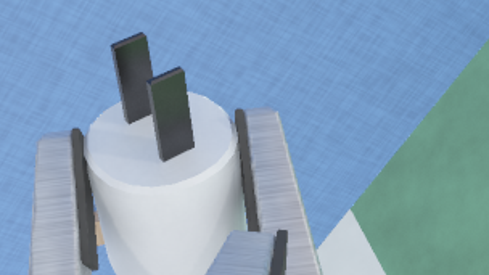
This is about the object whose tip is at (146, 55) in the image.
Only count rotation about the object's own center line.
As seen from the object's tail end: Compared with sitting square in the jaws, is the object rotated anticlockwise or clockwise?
Clockwise

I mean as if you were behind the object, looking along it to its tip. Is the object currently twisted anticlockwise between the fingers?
No

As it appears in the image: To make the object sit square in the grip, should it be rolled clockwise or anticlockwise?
Clockwise

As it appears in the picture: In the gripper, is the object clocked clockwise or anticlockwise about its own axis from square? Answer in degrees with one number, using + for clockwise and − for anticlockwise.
-27
